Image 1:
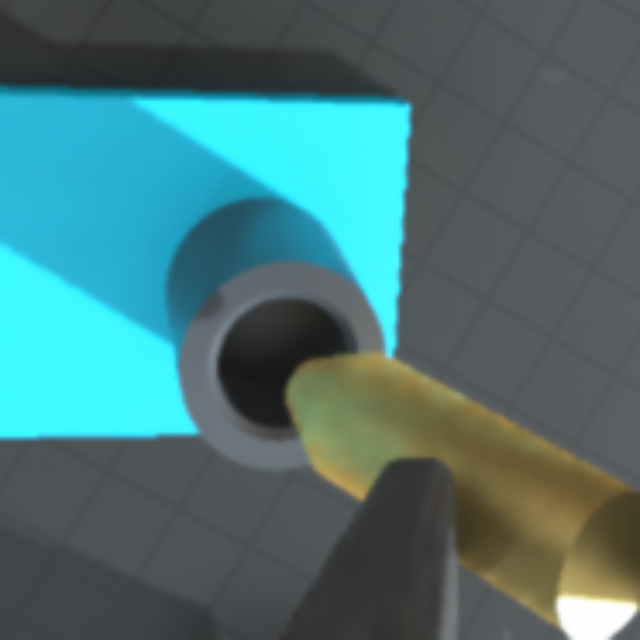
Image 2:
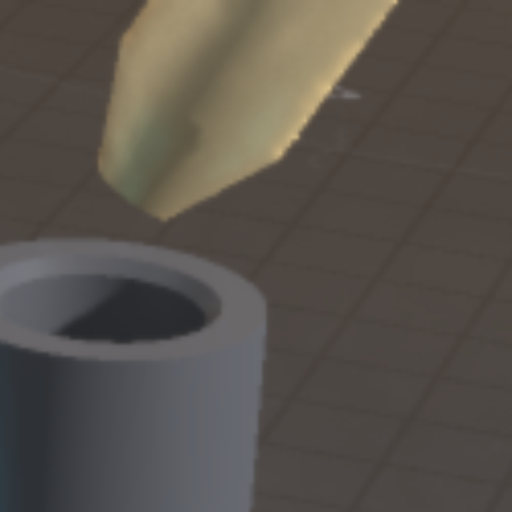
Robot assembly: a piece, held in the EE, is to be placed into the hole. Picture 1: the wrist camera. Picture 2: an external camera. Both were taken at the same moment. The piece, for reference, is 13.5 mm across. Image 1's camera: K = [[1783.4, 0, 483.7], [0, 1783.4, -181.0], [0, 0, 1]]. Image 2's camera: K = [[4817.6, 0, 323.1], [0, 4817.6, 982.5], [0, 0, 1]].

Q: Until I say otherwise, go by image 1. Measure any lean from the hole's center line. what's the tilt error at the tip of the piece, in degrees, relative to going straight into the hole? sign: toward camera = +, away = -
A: +18.3°
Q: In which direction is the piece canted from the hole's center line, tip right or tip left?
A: left
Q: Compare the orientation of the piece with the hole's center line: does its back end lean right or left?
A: right
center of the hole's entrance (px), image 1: (284, 365)
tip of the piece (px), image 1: (309, 387)
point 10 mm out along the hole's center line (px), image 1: (294, 396)
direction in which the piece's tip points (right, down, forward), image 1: [-0.69, -0.14, 0.72]
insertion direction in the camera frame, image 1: [-0.22, -0.02, 0.97]
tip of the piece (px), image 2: (133, 190)
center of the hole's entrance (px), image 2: (101, 298)
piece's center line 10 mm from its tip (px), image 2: (217, 76)
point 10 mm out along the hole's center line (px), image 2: (110, 161)
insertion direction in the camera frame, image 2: [-0.08, 0.87, 0.48]
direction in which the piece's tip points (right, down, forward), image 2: [-0.59, 0.73, 0.35]
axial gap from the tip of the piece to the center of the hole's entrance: 7.8 mm
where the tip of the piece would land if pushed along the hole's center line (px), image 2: (126, 296)
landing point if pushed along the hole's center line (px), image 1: (300, 363)
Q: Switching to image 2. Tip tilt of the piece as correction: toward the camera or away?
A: As correction, the tip should be tilted 2.7° away from the camera.
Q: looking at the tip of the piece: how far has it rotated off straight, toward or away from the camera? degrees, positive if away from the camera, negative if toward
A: -2.7°
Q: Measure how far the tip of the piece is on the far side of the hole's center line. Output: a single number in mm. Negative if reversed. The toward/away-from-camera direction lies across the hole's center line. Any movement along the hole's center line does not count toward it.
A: 0.6
